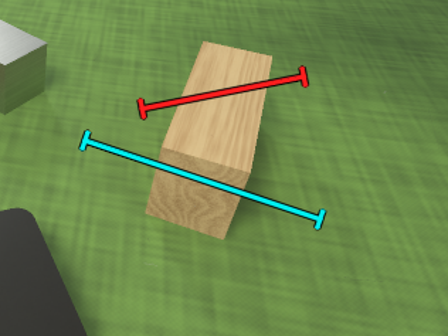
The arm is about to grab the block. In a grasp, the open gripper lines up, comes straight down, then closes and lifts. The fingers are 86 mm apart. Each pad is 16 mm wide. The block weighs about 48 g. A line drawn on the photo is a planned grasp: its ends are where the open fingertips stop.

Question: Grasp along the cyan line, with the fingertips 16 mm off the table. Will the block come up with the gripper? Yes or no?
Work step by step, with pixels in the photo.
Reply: Open fingertips: (84, 140) and (320, 219)
Way in: clear.
The fingers overlap it by 18 mm from their tips.
Width at the pads: 28 mm
Once gripped, the pads press on it head-on.
Weight: about 48 g
Center of mass: (212, 130), 30 mm horizontally from the middle of where it's gripped
The pads can hold that.
Answer: Yes
